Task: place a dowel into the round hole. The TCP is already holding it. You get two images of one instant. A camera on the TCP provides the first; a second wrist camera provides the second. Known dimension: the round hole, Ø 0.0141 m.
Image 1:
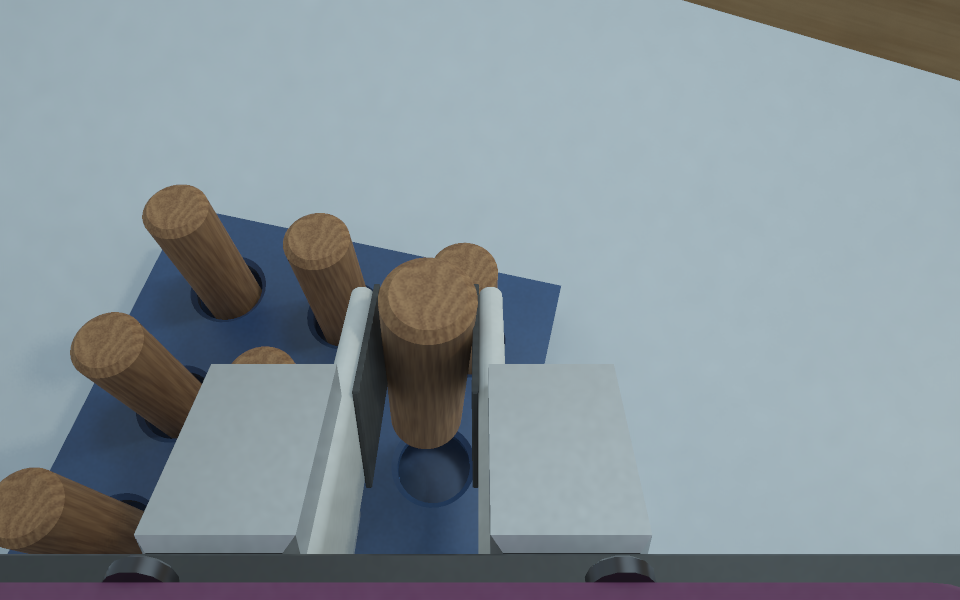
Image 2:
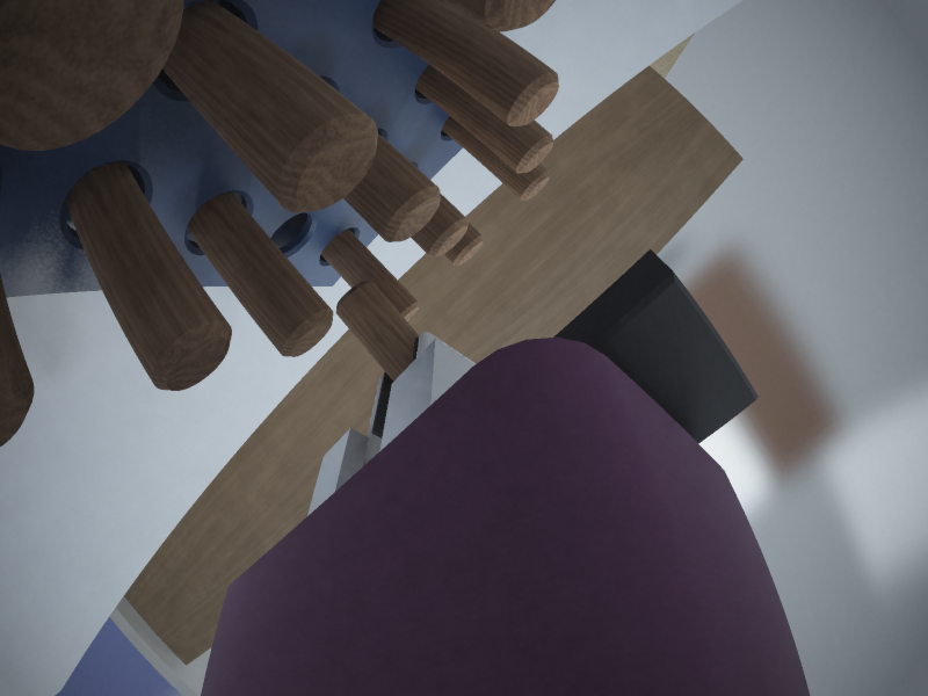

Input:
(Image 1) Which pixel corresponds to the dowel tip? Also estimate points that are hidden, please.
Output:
[426, 417]
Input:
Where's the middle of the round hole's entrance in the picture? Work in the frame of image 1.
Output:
[433, 464]
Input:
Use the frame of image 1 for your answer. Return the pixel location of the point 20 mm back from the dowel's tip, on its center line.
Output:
[427, 370]
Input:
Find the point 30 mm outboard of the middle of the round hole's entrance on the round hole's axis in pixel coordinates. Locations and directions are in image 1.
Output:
[422, 418]
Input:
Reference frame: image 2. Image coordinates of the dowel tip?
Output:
[351, 294]
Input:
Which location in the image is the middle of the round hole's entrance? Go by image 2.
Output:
[292, 237]
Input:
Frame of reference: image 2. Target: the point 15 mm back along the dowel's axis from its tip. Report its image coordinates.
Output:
[391, 340]
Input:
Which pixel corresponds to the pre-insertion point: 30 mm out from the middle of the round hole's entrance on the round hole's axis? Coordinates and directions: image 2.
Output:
[368, 321]
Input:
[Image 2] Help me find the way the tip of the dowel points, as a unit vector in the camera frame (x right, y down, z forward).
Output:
[-0.65, -0.76, -0.04]
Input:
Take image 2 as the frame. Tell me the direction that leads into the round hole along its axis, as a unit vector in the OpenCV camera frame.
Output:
[-0.69, -0.73, 0.03]
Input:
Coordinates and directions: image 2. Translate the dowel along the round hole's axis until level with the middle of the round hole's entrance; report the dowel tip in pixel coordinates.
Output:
[299, 236]
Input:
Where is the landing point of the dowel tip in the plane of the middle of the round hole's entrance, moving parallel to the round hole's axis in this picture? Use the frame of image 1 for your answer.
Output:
[433, 450]
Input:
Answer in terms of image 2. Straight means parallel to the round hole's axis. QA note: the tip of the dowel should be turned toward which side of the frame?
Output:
Left
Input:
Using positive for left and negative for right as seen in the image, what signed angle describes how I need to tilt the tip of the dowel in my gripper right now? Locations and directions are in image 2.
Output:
2°
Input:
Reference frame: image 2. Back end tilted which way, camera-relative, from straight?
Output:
Away from the camera.
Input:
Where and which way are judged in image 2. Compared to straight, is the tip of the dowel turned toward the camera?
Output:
Yes
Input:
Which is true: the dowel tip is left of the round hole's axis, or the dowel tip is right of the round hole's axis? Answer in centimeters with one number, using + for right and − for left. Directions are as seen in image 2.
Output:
0.15
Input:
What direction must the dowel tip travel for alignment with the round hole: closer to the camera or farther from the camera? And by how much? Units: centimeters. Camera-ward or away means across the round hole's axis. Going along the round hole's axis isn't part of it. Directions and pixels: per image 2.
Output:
0.24 cm closer
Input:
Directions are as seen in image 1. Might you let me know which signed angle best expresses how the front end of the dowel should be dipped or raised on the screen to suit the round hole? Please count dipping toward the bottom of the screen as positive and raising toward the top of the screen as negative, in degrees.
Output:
-2°
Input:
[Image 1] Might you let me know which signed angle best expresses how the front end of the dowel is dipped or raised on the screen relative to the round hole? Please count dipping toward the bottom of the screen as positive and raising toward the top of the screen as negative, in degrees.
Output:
+2°
